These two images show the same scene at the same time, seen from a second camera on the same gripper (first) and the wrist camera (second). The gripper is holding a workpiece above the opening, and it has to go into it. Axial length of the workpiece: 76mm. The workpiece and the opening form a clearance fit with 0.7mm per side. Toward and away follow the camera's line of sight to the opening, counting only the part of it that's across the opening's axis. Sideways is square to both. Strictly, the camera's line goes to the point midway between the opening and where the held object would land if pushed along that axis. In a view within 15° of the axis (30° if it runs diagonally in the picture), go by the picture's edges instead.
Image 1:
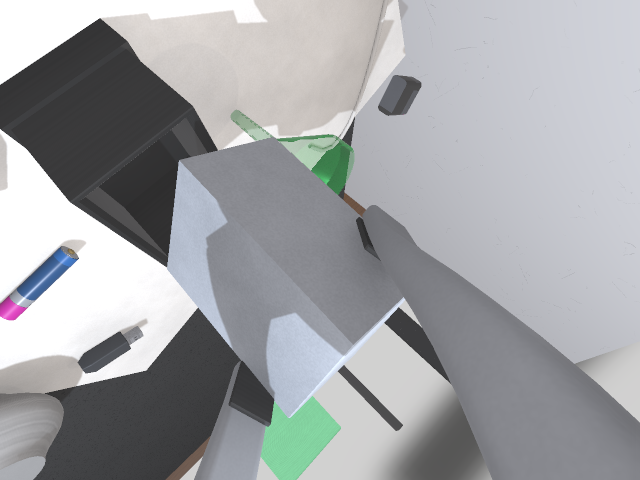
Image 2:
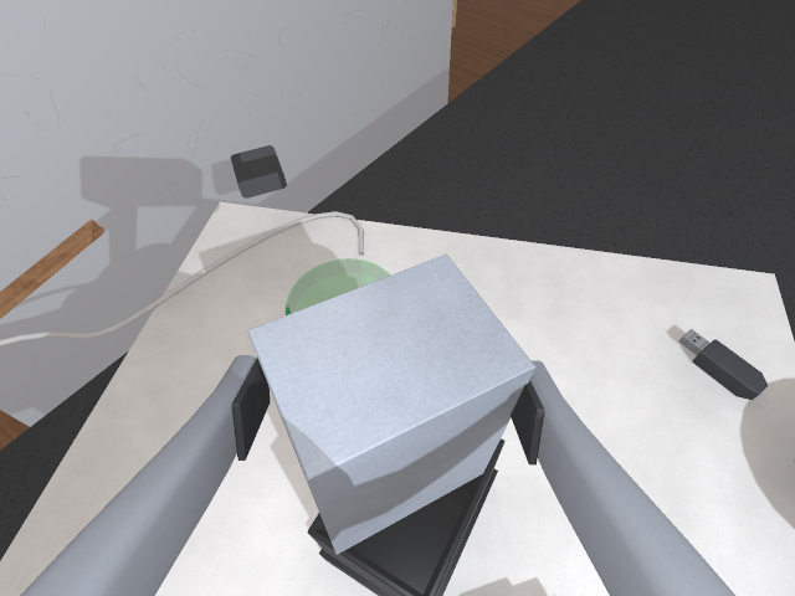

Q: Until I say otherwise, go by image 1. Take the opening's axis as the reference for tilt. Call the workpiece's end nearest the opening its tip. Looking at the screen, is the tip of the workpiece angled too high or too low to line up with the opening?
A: Too high
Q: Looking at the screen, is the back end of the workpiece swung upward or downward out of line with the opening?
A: downward
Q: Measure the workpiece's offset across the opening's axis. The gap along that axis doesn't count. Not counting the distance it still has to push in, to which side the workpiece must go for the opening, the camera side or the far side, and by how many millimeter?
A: To the camera side, 0.7 mm.
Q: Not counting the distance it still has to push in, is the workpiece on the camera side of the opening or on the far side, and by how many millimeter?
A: On the far side, 0.7 mm.
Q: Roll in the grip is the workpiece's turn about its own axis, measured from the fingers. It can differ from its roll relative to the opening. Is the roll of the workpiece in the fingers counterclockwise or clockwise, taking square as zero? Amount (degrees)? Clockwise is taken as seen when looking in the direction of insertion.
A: 28° counterclockwise
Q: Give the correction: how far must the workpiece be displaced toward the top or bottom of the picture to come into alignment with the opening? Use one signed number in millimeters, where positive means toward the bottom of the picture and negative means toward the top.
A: +9.5 mm
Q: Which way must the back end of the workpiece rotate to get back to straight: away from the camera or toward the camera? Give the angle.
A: Toward the camera, 3°
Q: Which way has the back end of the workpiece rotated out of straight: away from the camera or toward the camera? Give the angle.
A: Away from the camera, 3°
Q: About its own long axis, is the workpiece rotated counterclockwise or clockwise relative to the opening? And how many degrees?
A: 33° clockwise
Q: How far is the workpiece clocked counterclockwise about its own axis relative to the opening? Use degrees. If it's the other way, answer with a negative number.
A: -33
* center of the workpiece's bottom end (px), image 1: x=217, y=204
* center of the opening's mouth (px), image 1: x=179, y=201
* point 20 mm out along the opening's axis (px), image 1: x=210, y=232
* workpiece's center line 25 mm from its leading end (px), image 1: x=258, y=248
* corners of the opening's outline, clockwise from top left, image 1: x=88, y=200, x=189, y=120, x=239, y=202, x=172, y=261
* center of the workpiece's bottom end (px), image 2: x=386, y=460
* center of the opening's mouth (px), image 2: x=410, y=483
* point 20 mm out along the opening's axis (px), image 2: x=409, y=467
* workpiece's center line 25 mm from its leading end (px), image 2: x=387, y=432
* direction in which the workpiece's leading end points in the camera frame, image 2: [-0.02, 0.61, 0.79]
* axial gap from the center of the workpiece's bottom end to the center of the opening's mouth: 12.7 mm
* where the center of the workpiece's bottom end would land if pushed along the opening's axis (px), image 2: x=388, y=470
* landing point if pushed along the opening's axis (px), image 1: x=198, y=186
